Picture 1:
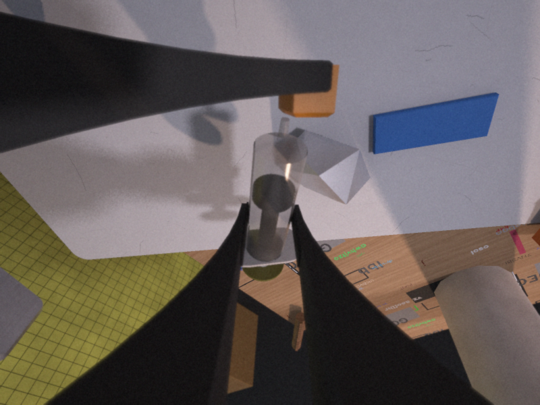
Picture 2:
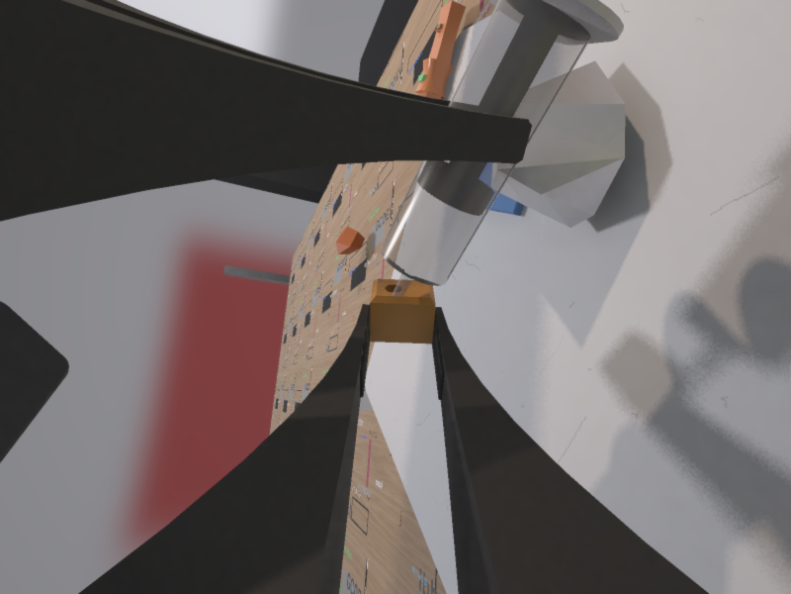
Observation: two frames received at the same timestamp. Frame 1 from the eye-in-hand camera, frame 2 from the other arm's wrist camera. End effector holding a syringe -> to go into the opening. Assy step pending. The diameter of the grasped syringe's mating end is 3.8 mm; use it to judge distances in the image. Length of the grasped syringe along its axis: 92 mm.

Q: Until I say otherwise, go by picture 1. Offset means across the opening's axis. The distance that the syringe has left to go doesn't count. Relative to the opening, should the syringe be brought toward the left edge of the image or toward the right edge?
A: It should be brought toward the right edge.
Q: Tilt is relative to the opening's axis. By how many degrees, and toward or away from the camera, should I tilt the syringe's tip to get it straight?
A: 21 degrees, away from the camera.
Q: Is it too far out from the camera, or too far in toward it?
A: Too far in toward the camera, 1 mm.
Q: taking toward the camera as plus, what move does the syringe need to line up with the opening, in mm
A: -1 mm
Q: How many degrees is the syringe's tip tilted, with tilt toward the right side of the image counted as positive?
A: 7°
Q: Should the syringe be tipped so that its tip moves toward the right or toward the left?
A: Its tip should move toward the left.
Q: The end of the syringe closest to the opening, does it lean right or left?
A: It leans right.
